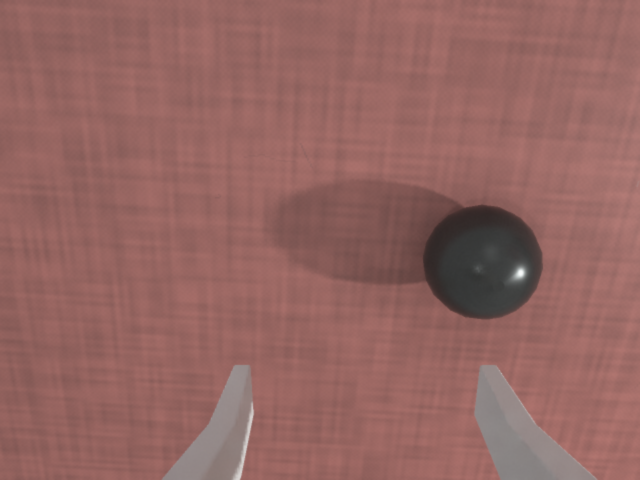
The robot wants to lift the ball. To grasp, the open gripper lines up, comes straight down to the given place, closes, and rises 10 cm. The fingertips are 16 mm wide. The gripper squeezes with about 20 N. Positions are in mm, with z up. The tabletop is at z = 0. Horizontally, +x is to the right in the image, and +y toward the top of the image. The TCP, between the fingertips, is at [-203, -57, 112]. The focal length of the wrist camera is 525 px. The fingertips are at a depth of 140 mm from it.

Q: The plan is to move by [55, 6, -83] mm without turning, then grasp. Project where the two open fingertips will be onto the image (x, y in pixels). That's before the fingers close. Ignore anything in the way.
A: [411, 253] and [558, 253]

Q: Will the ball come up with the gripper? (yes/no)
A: yes
